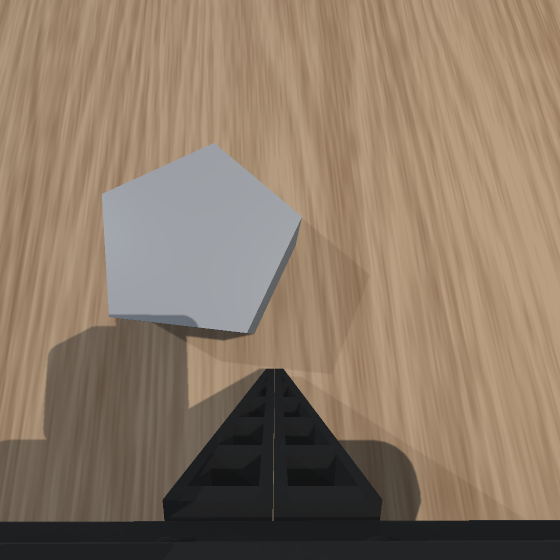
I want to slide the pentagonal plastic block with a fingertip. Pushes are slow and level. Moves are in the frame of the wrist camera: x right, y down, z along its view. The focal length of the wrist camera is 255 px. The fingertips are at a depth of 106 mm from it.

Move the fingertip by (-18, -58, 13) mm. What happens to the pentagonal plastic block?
It slides, and turns counterclockwise by about 20° (seen from above).

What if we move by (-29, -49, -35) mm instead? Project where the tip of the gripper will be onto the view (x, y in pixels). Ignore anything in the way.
(166, 258)
